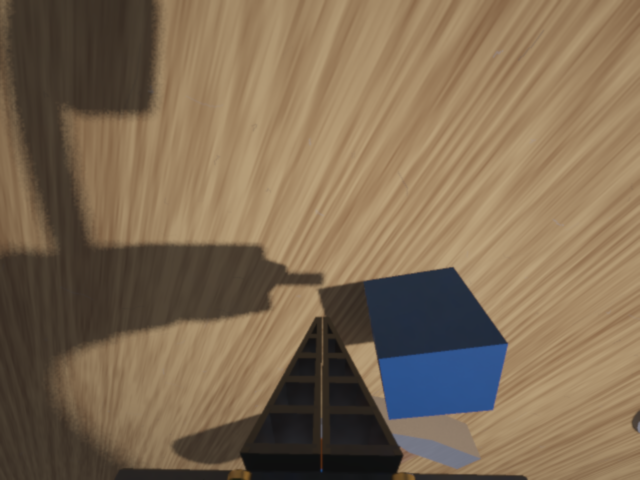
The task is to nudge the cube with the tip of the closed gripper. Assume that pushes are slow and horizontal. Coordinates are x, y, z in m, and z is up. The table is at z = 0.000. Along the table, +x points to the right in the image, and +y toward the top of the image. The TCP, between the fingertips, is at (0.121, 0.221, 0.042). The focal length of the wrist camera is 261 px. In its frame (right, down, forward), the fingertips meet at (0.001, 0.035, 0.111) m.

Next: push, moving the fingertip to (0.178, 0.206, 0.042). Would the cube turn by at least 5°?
Yes.

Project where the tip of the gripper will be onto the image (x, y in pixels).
(450, 345)

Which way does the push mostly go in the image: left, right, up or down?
right

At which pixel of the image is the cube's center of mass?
(422, 339)

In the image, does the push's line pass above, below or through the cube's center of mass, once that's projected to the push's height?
Above it
